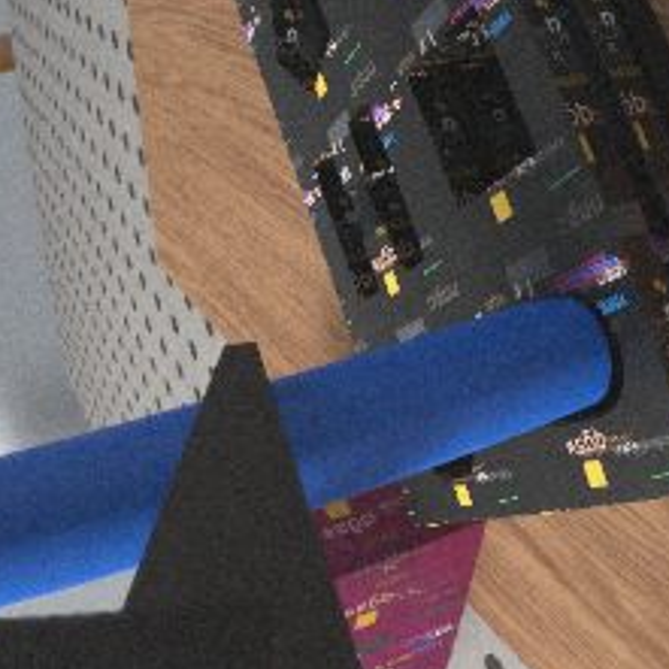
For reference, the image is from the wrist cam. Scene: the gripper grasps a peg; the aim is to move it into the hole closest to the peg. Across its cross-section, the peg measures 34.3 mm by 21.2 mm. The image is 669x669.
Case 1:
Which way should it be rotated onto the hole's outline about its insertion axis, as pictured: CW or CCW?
CCW
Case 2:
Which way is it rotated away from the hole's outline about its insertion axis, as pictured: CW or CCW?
CW
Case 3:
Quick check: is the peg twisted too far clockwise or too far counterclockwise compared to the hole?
clockwise
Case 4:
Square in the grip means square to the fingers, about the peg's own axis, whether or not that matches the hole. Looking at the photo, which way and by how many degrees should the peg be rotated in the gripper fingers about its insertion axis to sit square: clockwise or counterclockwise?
clockwise, 20°
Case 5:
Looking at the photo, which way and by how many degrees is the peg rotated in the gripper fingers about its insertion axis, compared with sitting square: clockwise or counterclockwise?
counterclockwise, 20°
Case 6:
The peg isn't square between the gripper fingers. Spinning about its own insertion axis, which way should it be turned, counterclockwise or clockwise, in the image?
clockwise
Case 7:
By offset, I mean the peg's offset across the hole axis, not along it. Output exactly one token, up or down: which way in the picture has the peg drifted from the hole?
up
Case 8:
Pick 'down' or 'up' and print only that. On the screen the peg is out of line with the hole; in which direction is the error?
up
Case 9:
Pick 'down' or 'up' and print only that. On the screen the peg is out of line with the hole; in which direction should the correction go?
down
